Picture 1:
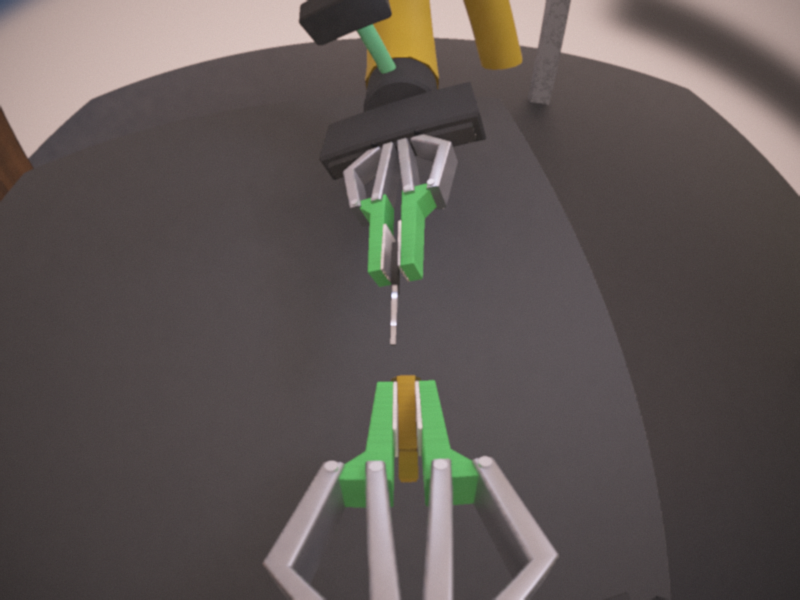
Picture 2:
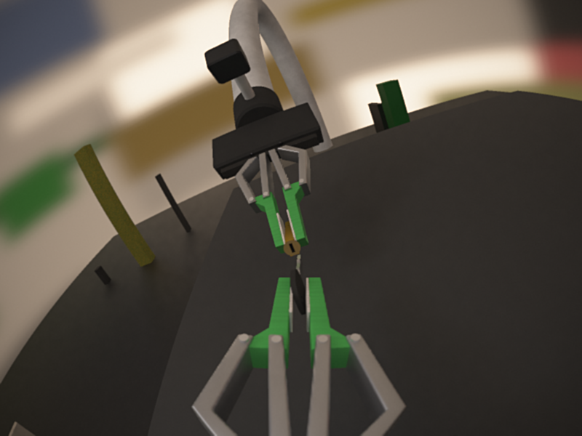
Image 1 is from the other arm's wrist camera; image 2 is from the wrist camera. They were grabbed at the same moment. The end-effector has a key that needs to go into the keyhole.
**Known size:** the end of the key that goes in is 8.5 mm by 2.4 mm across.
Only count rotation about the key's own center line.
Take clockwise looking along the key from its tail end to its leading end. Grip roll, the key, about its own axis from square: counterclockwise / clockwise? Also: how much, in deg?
18.0° counterclockwise

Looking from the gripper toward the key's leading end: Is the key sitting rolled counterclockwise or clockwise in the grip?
Counterclockwise
